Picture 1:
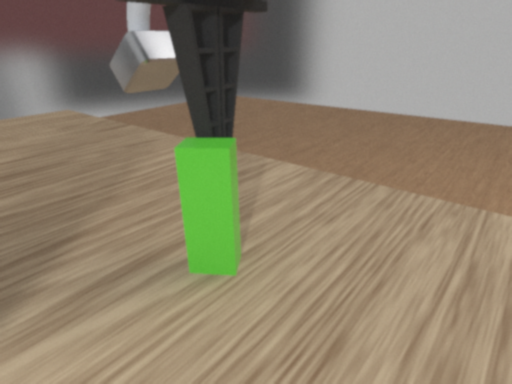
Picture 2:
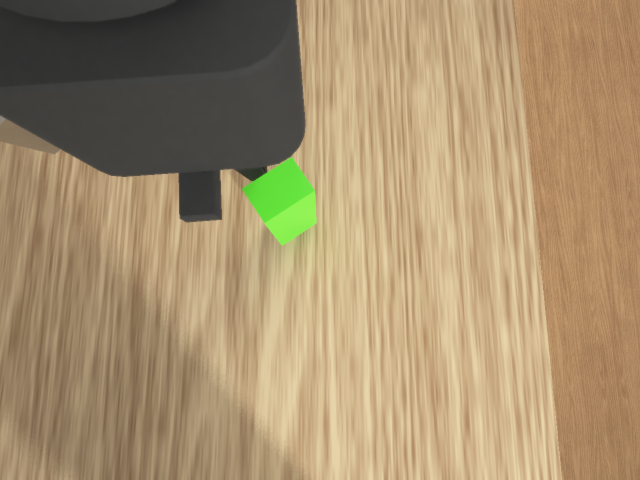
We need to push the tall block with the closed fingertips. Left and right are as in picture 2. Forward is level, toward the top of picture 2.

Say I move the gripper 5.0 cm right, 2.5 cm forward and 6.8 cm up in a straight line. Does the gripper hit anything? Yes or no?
No
